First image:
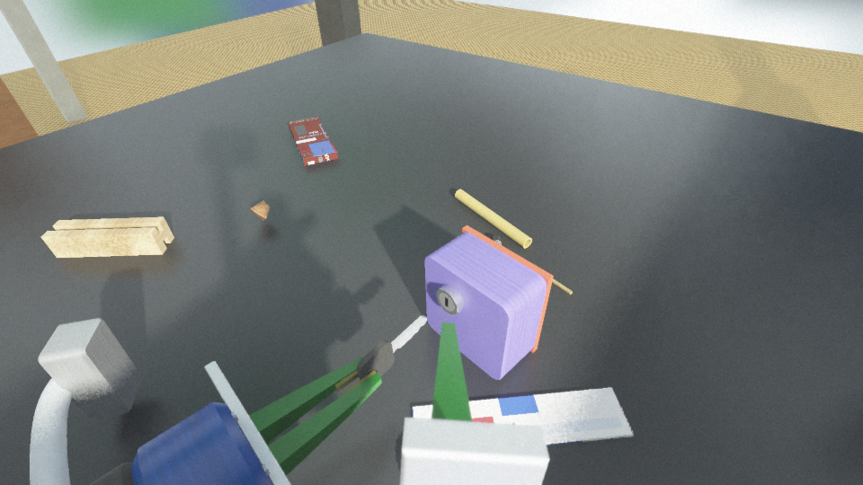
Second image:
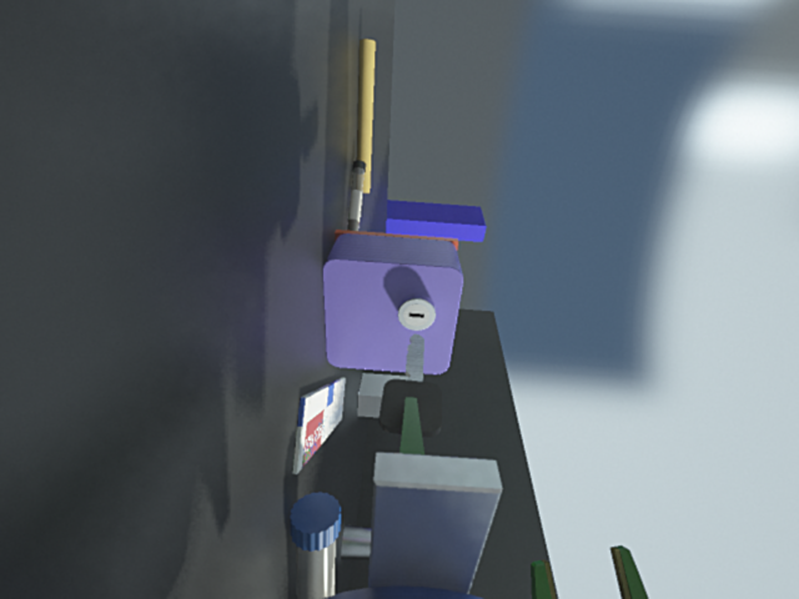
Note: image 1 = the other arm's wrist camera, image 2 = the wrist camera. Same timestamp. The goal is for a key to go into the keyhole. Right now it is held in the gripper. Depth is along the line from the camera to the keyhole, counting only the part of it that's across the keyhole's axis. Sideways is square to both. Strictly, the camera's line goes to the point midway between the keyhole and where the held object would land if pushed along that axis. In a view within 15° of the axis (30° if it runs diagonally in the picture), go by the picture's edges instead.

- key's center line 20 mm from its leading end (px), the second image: x=414, y=365
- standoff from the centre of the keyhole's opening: 18.8 mm
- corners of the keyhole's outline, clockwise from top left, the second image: x=409, y=312, x=424, y=313, x=424, y=318, x=408, y=316
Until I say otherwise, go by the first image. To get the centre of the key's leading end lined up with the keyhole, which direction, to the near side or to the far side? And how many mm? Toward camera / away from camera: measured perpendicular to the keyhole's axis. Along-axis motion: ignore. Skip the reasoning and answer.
0.1 mm to the near side
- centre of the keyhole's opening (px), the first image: x=446, y=302
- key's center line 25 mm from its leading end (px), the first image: x=397, y=343
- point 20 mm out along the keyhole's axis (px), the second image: x=416, y=337
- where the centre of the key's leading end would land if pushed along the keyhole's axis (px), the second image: x=416, y=315
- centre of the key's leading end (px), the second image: x=416, y=336
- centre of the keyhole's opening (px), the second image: x=416, y=315
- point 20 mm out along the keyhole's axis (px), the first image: x=424, y=318
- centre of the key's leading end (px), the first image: x=425, y=317
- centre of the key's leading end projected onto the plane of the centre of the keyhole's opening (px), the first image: x=446, y=302
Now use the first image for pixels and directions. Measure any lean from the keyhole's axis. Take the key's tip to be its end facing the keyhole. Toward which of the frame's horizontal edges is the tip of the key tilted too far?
Toward the top edge
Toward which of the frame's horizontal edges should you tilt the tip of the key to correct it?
Toward the bottom edge
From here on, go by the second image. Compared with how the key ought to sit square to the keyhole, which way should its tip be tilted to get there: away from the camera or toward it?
Away from the camera
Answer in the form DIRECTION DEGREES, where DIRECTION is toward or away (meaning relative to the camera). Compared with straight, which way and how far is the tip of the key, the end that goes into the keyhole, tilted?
toward 5
